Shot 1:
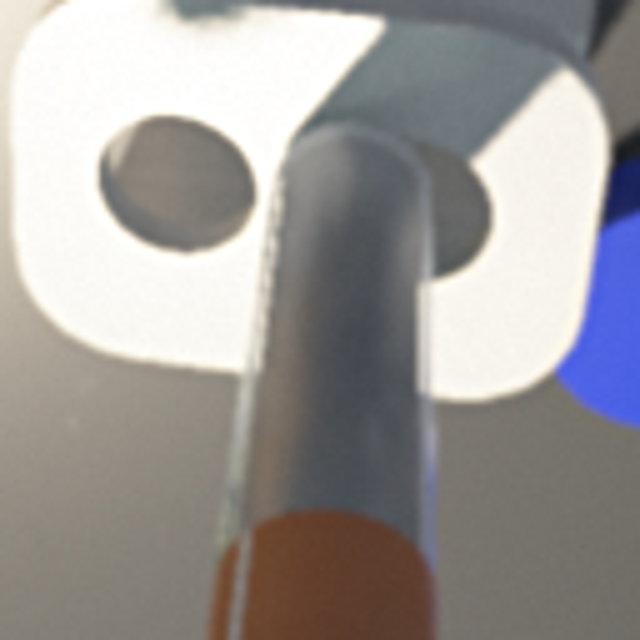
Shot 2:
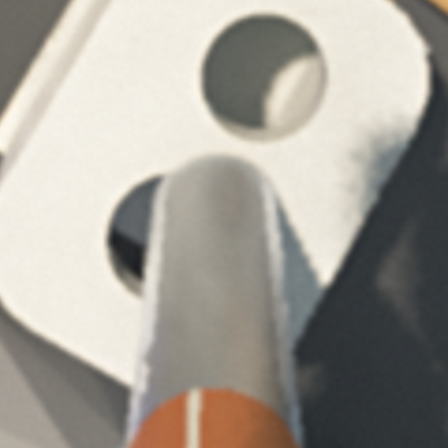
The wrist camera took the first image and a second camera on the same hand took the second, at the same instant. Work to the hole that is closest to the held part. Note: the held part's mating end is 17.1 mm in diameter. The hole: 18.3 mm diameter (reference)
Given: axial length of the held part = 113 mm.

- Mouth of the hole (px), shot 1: [410, 213]
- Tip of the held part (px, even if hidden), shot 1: [350, 186]
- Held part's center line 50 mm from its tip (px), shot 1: [328, 534]
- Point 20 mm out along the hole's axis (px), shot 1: [392, 325]
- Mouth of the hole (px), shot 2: [170, 239]
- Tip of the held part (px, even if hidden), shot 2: [214, 210]
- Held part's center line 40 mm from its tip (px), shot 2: [214, 379]
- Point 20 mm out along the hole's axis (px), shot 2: [176, 306]
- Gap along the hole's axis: 0.9 mm
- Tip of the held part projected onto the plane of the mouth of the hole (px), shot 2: [214, 207]
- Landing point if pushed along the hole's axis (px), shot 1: [351, 181]
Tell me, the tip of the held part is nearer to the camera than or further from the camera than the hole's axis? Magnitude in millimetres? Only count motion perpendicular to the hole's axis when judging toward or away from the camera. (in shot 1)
Nearer, 2.5 mm
